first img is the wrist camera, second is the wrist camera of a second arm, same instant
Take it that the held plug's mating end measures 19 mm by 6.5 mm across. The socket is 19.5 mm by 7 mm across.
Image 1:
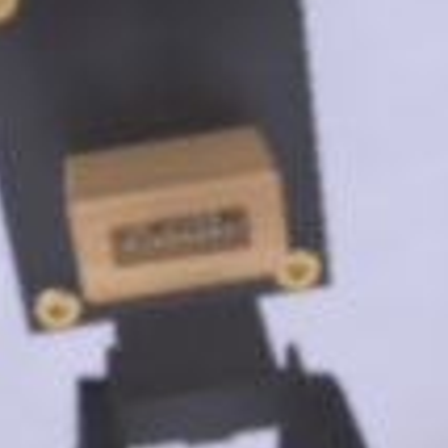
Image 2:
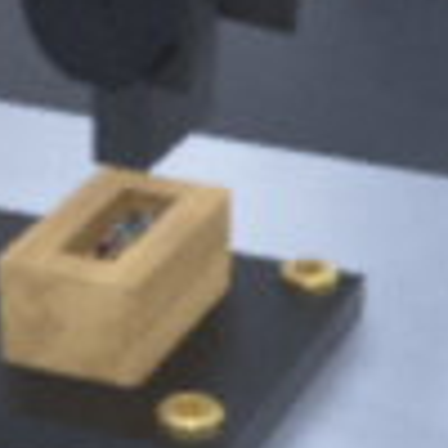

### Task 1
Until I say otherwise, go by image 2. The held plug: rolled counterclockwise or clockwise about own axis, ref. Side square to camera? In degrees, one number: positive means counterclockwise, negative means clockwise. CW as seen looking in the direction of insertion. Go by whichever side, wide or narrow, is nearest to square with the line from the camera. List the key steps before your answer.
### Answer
Across its leading end, its midline runs from (127, 134) to (184, 144)
Square to the camera, that would run from (125, 138) to (186, 139)
So it's rolled about 23° clockwise
Answer: -23
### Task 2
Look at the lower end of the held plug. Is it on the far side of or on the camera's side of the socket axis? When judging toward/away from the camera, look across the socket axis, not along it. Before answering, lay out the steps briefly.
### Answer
Image 2: leading end at (155, 139), socket at (118, 223)
Image 1: leading end at (186, 324), socket at (180, 237)
Let g be the gap along the axis, d the offset away from image 2's camera, and s the offset to the right in image 2
s ≈ 4.0 mm
In image 2 it looks 8.8 mm out along the axis: 0.92 g + 0.4 d = 8.8
In image 1 it looks -1.8 mm across the axis (right is positive): 0.95 d + 0.32 s = -1.8
Solving: g = 11.0 mm, d = -3.2 mm
Answer: camera's side
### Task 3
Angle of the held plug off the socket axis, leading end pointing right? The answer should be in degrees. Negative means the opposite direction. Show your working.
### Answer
Leading end at (155, 139)
10 mm back along its center line: (156, 46)
If it were straight, that would be at (156, 46)
The difference has a component of 0.1 px left
At about 9.64 px/mm, that's 0.1 / 9.64 = 0.0 mm
Its back end leans asin(0.0 / 10) = 0° that way
Answer: 0
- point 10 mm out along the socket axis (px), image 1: (191, 285)
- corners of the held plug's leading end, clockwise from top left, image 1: (110, 314), (257, 293), (261, 334), (117, 355)
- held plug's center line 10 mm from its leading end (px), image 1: (199, 383)
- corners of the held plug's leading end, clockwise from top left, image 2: (90, 165), (162, 105), (217, 114), (148, 175)
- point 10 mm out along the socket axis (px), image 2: (118, 136)
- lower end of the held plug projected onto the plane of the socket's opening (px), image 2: (155, 236)
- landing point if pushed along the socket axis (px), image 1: (174, 269)
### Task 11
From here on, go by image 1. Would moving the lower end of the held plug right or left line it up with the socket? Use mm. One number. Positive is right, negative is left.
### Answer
1.8
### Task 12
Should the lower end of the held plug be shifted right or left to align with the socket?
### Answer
right
